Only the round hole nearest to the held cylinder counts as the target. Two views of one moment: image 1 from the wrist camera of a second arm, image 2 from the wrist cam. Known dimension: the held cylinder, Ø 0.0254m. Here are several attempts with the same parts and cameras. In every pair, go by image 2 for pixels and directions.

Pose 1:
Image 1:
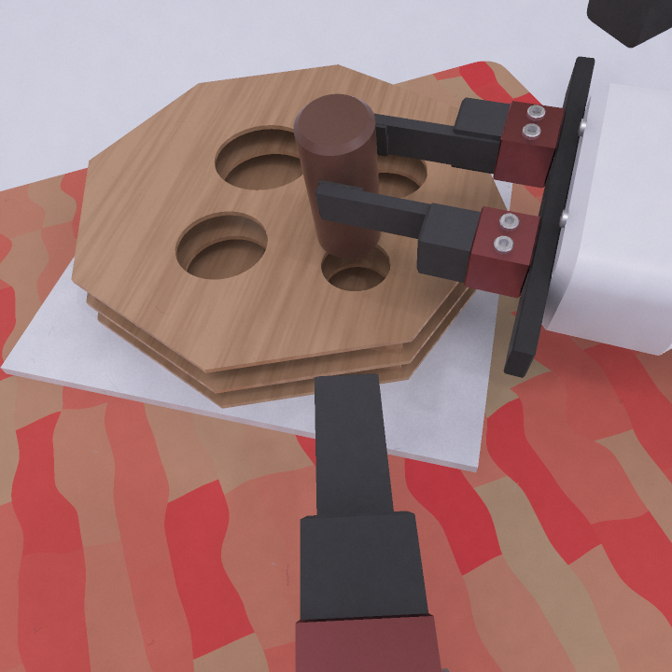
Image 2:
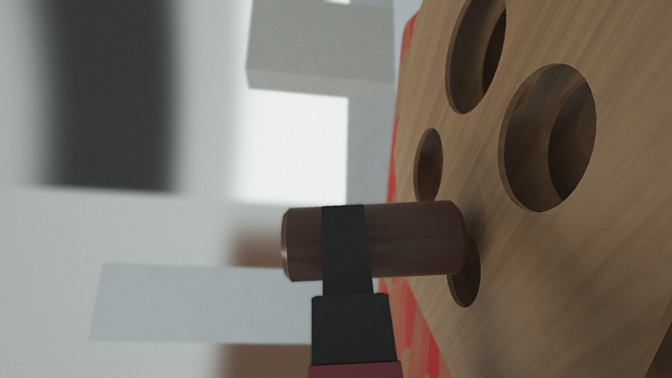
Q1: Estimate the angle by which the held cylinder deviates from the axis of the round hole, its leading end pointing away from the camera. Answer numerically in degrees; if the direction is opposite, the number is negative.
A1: -7.5

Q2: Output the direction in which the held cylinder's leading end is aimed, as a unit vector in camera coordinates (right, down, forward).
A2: [1.00, -0.05, 0.01]

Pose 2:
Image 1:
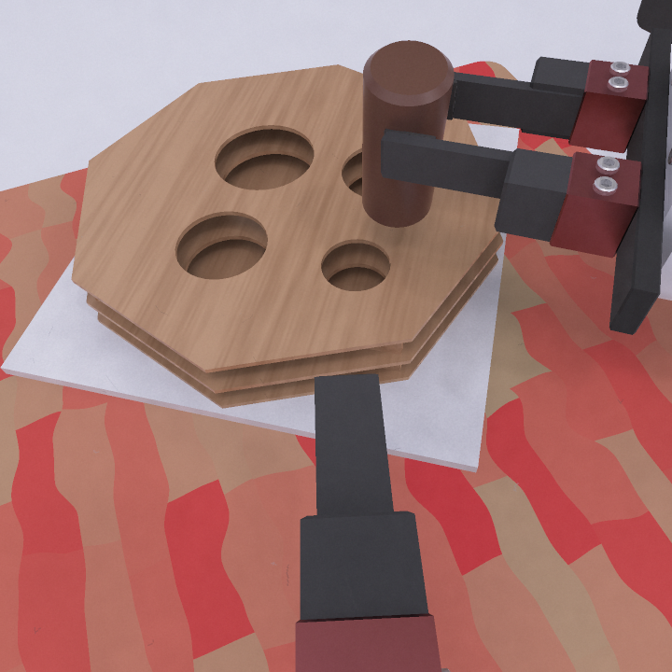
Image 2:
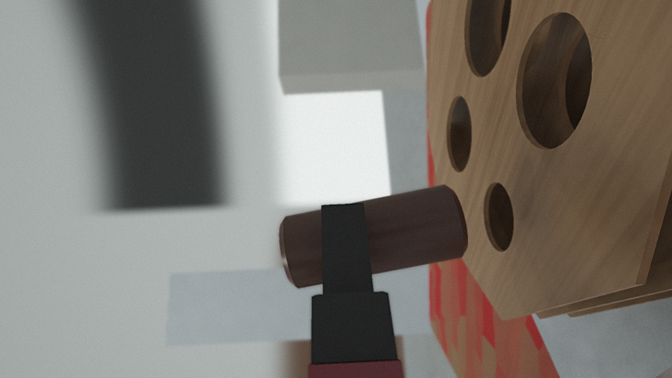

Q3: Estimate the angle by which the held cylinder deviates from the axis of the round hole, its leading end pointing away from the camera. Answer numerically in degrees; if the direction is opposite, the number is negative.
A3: -4.4

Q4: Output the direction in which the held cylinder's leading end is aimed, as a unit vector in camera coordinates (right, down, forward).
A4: [0.98, -0.20, -0.05]
